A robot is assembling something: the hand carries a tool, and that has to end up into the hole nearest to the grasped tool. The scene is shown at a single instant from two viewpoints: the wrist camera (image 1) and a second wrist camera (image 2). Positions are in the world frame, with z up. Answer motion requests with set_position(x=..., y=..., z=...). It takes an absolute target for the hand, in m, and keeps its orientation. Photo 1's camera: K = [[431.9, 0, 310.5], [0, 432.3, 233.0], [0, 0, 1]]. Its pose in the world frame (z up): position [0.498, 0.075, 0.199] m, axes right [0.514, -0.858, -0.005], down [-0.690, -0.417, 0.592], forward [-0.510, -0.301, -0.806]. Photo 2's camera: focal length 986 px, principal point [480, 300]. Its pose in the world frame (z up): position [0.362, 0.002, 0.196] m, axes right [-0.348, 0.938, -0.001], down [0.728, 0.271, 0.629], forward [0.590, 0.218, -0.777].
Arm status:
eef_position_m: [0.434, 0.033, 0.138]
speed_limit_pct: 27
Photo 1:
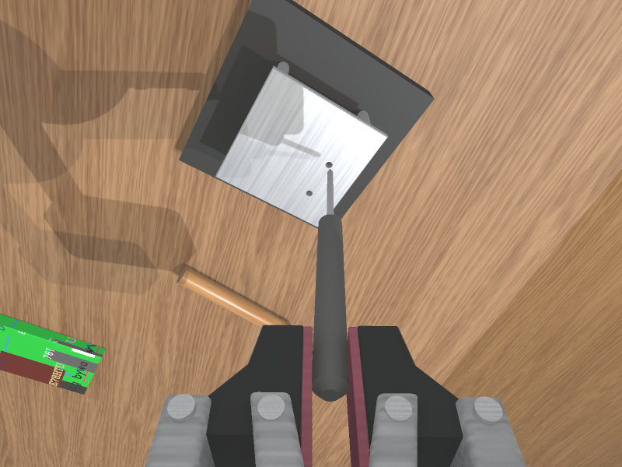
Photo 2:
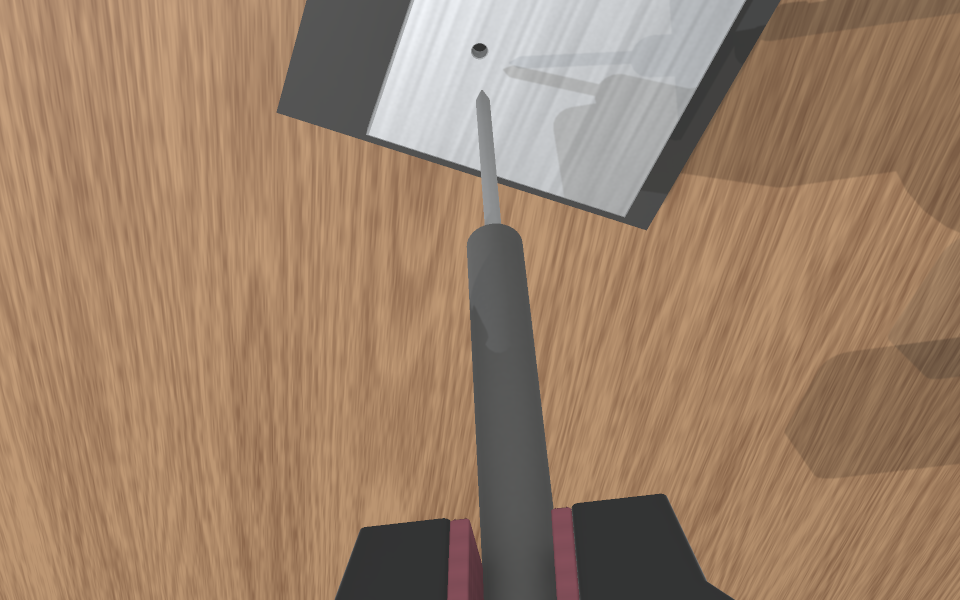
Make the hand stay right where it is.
set_position(x=0.434, y=0.033, z=0.138)
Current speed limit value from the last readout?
27%
